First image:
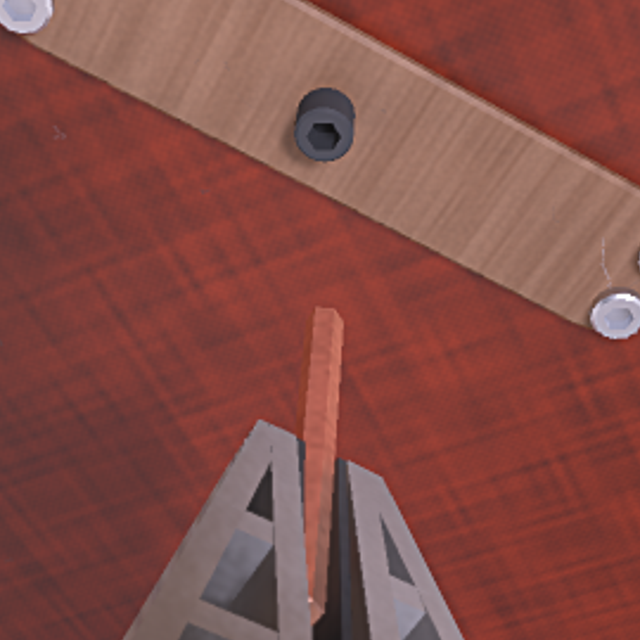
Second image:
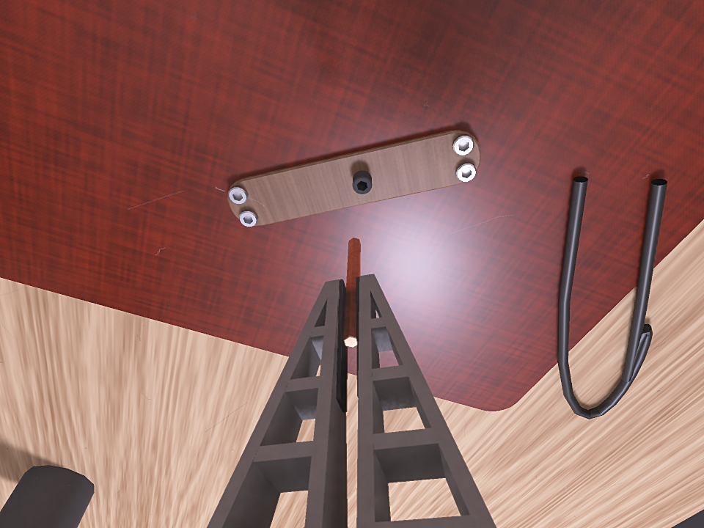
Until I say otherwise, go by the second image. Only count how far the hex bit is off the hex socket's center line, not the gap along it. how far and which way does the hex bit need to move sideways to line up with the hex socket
1.9 mm right
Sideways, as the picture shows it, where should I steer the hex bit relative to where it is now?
Further right
